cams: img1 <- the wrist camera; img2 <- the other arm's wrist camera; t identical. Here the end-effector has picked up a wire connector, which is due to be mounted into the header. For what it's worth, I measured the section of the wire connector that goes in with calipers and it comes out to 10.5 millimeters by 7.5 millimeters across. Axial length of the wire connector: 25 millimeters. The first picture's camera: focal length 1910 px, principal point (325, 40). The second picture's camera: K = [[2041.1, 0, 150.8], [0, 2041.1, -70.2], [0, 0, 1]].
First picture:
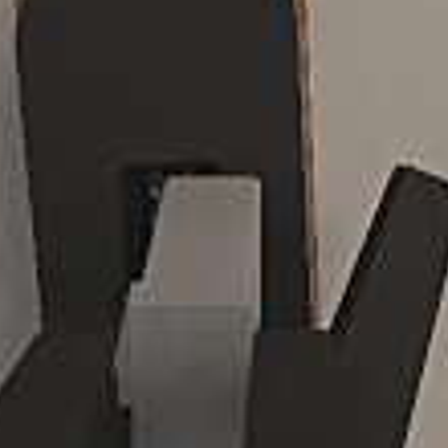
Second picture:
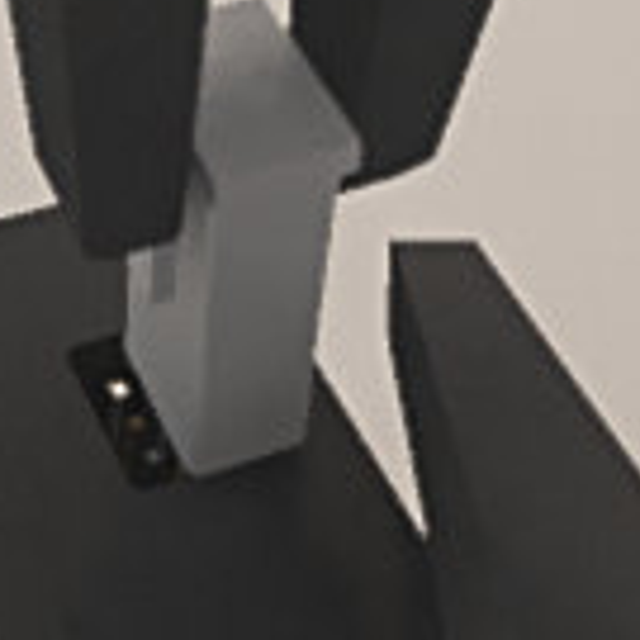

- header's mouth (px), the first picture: (172, 226)
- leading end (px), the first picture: (213, 238)
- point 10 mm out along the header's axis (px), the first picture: (172, 284)
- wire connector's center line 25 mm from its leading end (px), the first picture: (192, 386)
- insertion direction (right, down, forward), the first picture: [-0.07, -0.33, 0.94]
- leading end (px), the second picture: (213, 393)
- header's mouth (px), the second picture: (157, 401)
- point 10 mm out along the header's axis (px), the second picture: (179, 292)
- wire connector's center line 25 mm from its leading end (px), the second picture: (239, 89)
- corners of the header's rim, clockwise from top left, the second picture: (61, 349), (178, 315), (257, 455), (135, 494)
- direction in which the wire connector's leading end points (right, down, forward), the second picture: [-0.03, 0.77, 0.63]
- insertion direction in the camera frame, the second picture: [-0.12, 0.76, 0.64]
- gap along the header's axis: 0.6 mm
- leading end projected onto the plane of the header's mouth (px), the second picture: (212, 399)
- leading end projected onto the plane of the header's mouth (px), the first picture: (213, 235)

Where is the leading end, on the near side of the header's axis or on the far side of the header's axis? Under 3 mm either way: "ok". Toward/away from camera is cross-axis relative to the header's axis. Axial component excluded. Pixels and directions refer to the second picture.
ok

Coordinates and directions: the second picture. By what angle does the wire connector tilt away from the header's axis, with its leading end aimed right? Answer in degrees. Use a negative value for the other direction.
5

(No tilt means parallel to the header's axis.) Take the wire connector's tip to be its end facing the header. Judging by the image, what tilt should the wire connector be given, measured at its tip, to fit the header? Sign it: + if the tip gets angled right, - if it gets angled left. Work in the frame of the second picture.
-5°

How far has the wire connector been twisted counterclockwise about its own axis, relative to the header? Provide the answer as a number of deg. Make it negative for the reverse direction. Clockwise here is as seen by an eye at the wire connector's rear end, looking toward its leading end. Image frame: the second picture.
-2

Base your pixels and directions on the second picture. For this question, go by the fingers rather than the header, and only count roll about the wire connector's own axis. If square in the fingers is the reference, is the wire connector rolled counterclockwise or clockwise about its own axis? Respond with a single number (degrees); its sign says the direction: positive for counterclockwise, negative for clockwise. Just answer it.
0

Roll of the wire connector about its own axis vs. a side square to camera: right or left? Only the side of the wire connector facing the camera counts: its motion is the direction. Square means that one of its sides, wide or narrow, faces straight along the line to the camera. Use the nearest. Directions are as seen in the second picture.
right

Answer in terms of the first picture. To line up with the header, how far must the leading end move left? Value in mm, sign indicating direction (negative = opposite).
3.2

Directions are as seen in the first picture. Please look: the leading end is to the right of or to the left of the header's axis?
right
